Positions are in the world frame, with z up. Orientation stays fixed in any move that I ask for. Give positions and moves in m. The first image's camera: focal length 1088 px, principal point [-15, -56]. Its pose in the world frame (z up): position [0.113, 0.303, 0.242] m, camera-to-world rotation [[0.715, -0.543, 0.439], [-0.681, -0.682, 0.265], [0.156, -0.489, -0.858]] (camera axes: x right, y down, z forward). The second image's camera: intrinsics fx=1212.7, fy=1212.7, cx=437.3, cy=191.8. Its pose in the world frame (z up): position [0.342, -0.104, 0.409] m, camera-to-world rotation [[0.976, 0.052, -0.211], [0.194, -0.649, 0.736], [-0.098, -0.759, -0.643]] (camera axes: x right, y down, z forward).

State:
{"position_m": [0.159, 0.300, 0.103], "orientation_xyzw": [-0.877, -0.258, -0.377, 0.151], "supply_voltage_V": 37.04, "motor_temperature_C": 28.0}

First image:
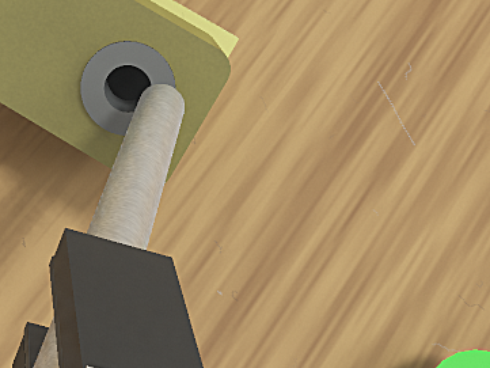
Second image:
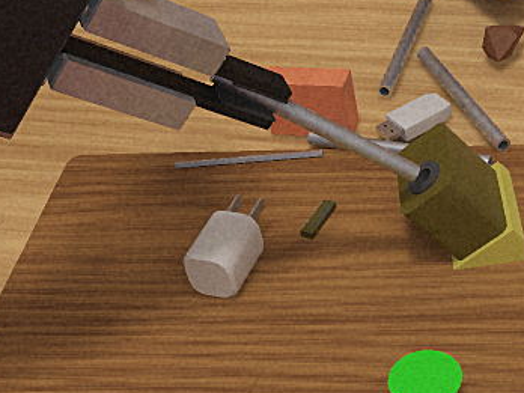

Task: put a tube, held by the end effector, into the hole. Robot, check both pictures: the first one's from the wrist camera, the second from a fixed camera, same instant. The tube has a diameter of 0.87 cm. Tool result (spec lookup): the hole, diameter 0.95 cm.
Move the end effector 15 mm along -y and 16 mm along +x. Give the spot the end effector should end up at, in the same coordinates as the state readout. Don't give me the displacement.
[0.175, 0.285, 0.103]
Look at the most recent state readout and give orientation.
[-0.877, -0.258, -0.377, 0.151]
